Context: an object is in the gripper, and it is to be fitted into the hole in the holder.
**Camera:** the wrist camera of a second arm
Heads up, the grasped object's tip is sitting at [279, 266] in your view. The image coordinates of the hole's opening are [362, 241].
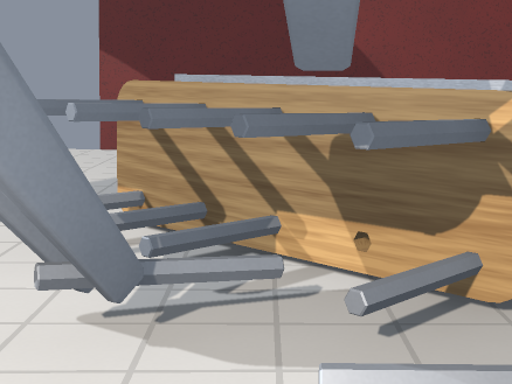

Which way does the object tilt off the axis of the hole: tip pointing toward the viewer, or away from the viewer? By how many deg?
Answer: toward, 19°
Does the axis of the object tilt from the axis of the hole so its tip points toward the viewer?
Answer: yes
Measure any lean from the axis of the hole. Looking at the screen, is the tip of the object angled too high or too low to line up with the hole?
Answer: Too low
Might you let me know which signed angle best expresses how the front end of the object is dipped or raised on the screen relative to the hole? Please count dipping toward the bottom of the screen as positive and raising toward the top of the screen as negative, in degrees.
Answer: +10°
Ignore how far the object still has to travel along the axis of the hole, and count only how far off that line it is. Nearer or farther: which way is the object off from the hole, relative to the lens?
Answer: Nearer
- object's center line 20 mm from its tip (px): [188, 270]
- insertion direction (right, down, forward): [0.64, -0.08, 0.77]
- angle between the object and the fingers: 51°
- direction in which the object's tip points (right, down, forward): [0.87, 0.02, 0.50]
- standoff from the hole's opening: 30.3 mm
